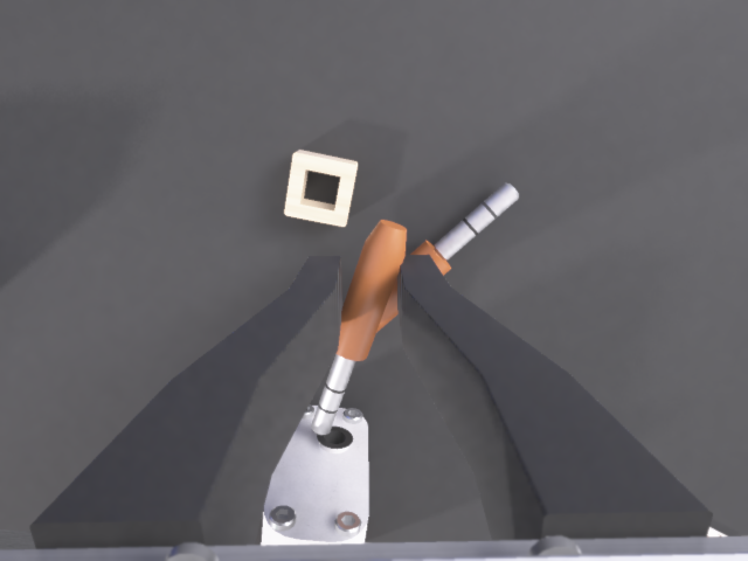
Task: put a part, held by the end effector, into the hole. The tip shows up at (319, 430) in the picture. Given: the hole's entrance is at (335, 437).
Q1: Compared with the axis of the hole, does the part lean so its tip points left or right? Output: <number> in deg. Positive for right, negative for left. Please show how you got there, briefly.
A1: Tip at (319, 430)
50 mm back along its center line: (369, 290)
If it were straight, that would be at (336, 283)
The difference has a component of 34.0 px right
At about 3.49 px/mm, that's 34.0 / 3.49 = 9.7 mm
Its tail end leans asin(9.7 / 50) = 11° that way, so its tip points left
Answer: -11
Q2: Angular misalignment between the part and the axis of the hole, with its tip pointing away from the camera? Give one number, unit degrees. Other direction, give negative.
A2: 0
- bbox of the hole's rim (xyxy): [324, 430, 345, 444]
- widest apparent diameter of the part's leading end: 14 px
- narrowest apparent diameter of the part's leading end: 8 px
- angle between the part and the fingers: 90°
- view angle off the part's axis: 55°
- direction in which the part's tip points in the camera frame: [-0.32, 0.89, 0.31]
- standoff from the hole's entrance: 1.5 mm
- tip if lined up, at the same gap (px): (335, 433)
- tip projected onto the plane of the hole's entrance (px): (319, 434)
